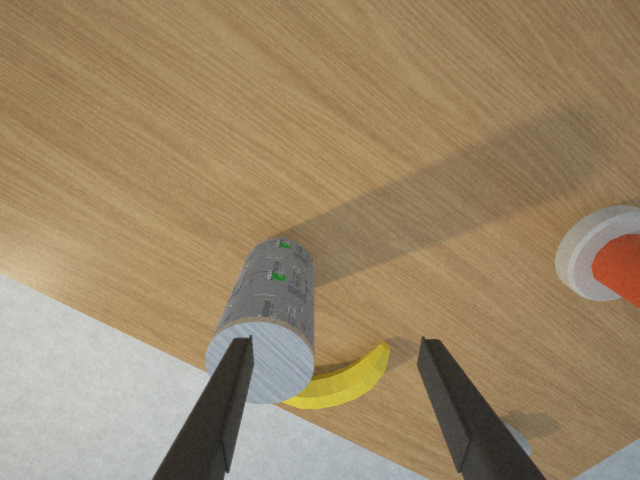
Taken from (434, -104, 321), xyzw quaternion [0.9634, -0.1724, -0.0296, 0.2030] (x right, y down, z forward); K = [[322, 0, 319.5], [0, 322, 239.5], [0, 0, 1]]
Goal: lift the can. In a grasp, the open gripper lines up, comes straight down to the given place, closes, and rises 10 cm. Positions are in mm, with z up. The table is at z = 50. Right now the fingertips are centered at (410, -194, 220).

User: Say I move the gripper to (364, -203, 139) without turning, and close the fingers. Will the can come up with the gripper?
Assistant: No.
